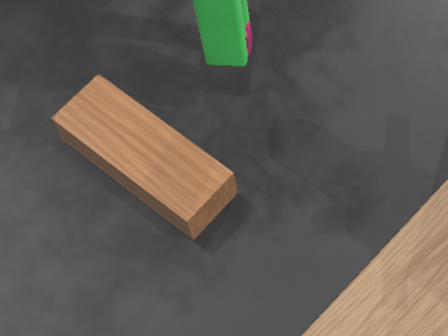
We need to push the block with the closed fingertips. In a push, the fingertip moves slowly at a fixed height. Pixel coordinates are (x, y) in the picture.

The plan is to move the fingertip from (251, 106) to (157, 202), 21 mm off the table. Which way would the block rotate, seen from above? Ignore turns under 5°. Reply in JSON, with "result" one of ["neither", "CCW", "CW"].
{"result": "CW"}
